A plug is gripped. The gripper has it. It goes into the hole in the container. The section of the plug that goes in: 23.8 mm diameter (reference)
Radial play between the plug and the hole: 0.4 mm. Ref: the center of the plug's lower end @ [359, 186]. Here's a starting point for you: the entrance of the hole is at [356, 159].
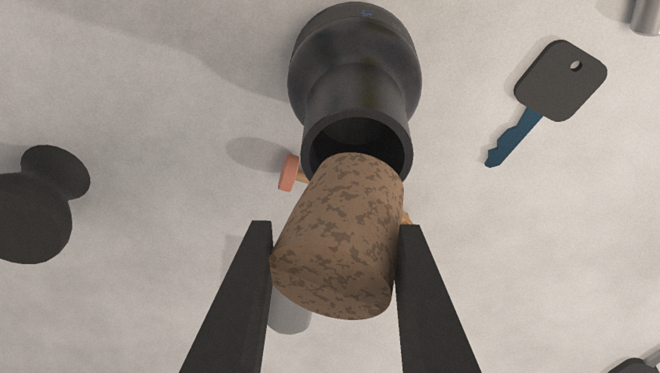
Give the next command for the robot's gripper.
Swing the plug's rear end 14.7° right and 9.7° closer to the camera, pivoting on its leading end. Move the plug 3 mm farther from the camera. Then slide it straight in.

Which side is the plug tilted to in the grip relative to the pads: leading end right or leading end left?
right
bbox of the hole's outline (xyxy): [308, 116, 404, 197]
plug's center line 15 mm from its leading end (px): [343, 236]
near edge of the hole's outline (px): [355, 116]
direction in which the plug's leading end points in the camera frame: [0.27, -0.70, 0.66]

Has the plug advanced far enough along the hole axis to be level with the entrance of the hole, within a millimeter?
no
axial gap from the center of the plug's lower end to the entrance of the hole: 15 mm
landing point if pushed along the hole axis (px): [358, 150]
